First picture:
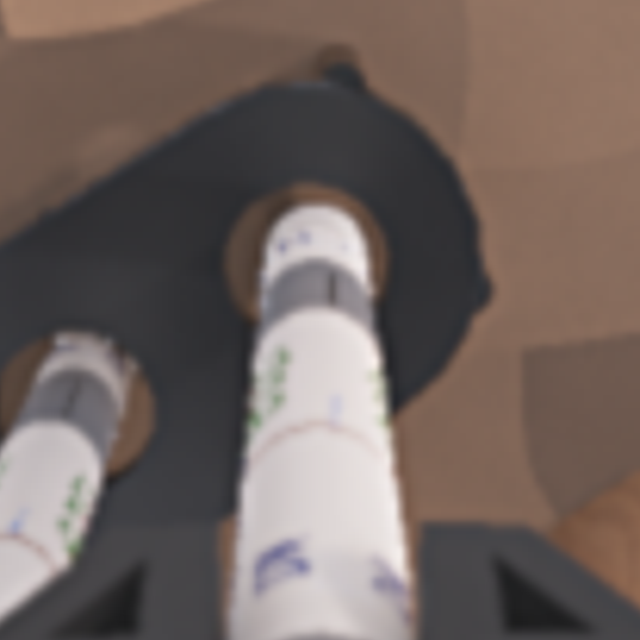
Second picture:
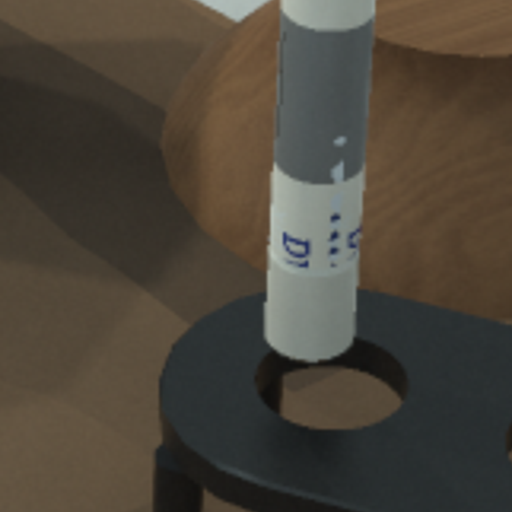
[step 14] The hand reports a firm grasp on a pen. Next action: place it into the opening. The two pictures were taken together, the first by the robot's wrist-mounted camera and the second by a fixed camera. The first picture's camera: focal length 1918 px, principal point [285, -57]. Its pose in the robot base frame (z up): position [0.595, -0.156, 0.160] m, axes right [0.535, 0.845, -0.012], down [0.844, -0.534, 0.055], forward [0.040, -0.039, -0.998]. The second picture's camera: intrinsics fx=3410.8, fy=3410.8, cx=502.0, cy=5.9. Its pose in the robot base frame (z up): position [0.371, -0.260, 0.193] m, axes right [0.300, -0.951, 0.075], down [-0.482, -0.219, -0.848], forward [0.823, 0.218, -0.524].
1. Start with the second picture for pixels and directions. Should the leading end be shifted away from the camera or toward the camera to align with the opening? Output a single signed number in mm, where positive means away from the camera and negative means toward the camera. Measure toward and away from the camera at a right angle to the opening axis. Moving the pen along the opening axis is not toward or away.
1.0
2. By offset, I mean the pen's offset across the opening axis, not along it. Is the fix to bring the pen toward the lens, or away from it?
Away from the lens, 1.0 mm.
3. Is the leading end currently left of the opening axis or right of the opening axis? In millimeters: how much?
2.5 mm left
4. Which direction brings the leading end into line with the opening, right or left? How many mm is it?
2.5 mm right
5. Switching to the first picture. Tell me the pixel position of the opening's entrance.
[306, 266]
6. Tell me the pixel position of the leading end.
[315, 252]
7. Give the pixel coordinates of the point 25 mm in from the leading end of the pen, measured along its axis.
[316, 321]
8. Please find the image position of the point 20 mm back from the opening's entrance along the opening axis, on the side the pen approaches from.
[306, 320]
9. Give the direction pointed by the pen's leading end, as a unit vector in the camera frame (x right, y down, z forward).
[0.01, -0.06, 1.00]
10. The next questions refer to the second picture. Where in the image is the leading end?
[308, 341]
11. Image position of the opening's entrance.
[331, 381]
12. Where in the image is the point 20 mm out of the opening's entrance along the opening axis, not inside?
[341, 218]
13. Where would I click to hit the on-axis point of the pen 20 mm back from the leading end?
[318, 174]
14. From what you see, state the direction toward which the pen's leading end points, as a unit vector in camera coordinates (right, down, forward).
[-0.08, 0.85, 0.52]
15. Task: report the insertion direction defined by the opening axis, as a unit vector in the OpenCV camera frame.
[-0.07, 0.85, 0.52]
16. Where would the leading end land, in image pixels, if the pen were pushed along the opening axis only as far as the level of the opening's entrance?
[306, 386]
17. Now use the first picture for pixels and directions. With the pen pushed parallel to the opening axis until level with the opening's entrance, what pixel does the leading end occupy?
[315, 239]
